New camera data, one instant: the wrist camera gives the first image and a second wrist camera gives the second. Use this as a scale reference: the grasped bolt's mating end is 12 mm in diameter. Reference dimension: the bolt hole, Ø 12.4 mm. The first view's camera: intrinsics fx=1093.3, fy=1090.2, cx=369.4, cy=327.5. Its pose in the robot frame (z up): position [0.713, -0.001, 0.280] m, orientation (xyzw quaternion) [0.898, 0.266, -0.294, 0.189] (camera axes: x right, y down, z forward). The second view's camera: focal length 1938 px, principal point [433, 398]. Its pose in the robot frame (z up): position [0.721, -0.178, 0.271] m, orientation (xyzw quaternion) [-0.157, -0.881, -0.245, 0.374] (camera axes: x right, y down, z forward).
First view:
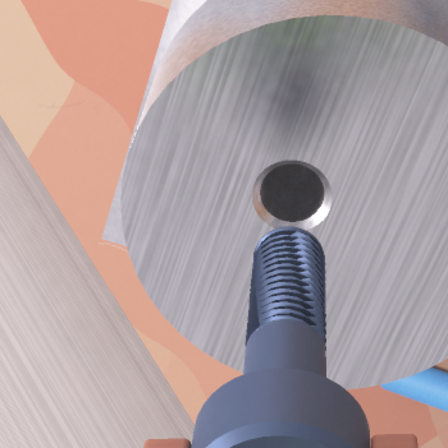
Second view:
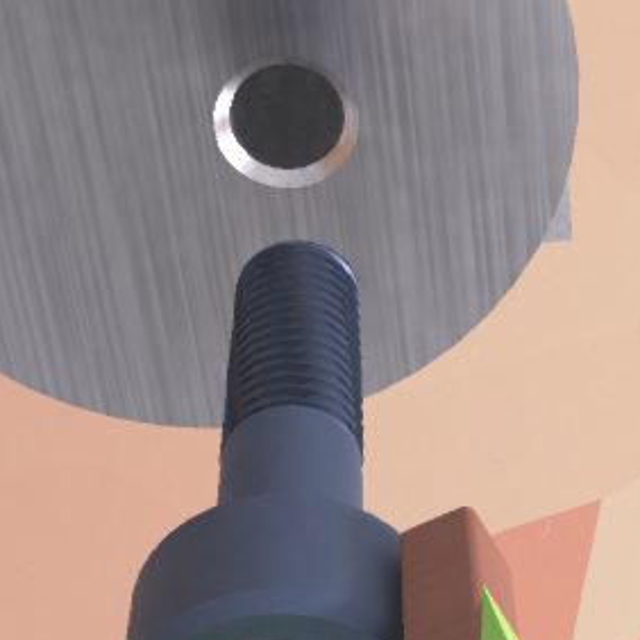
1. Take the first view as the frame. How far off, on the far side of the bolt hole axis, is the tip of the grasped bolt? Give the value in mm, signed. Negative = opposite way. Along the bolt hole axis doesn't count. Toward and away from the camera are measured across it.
-3.8
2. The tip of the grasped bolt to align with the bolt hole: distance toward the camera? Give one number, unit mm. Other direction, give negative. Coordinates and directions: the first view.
-3.8
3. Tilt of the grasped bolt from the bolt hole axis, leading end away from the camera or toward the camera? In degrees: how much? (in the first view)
0 deg
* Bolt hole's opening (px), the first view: [292, 196]
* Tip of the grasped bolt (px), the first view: [289, 256]
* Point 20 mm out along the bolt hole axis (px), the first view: [290, 247]
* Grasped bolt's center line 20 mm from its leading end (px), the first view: [286, 321]
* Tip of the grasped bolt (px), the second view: [297, 292]
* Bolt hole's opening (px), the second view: [286, 123]
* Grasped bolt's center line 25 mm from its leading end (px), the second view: [292, 441]
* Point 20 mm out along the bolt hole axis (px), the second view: [282, 210]
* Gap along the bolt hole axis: 29.9 mm
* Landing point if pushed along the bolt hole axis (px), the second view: [302, 152]
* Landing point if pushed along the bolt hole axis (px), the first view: [292, 178]
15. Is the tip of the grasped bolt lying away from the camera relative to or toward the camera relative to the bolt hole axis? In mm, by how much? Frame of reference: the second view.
3.4 mm away
